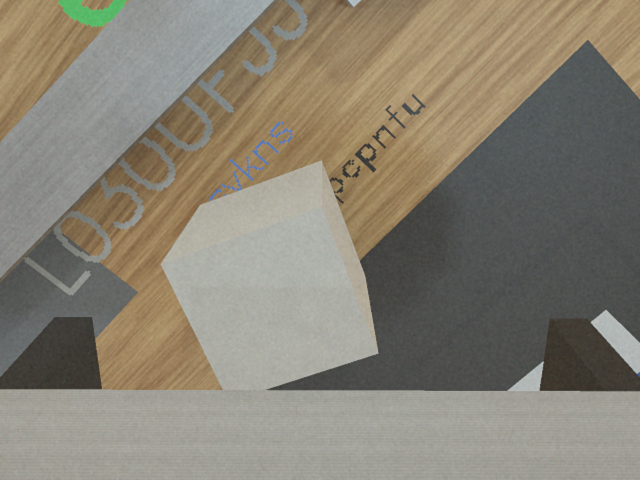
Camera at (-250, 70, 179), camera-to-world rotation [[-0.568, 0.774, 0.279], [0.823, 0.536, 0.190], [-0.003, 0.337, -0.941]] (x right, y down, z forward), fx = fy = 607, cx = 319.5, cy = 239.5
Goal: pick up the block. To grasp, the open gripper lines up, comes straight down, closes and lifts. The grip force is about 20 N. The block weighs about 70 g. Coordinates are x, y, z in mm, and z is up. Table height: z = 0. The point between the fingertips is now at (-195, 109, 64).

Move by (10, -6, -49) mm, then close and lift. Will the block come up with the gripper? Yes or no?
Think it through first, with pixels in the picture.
Open fingertips: (121, 280) and (447, 281)
Their height above the table: 15 mm
Way in: clear.
The fingers overlap it by 34 mm from their tips.
Width at the pads: 46 mm
Once gripped, the pads press on it about 10° from head-on.
Weight: about 70 g
Center of mass: (279, 270), 9 mm horizontally from the middle of where it's gripped
The pads can hold that.
Answer: Yes

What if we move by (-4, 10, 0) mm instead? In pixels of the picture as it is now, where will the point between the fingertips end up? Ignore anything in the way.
(369, 361)

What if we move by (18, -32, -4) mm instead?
(154, 329)

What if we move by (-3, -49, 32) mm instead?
(64, 288)
